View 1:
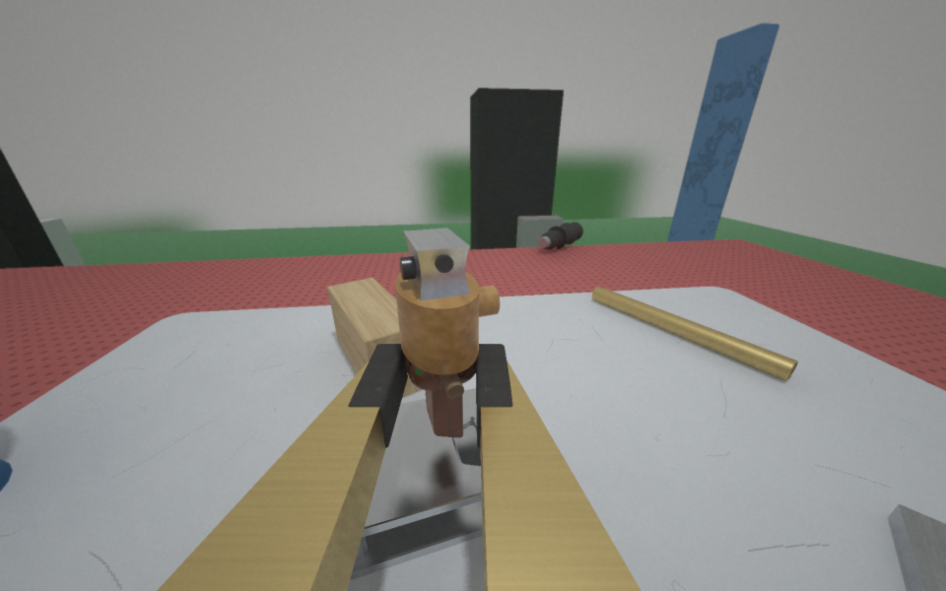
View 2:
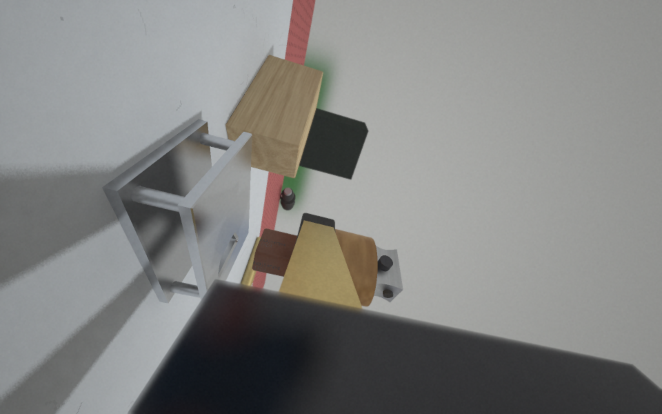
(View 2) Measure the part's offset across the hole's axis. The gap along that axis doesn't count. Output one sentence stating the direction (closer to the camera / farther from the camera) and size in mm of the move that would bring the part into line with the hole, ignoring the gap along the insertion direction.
Move it 8 mm farther from the camera.
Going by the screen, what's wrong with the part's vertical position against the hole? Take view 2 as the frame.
It's high
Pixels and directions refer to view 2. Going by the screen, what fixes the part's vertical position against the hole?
Bring it lower
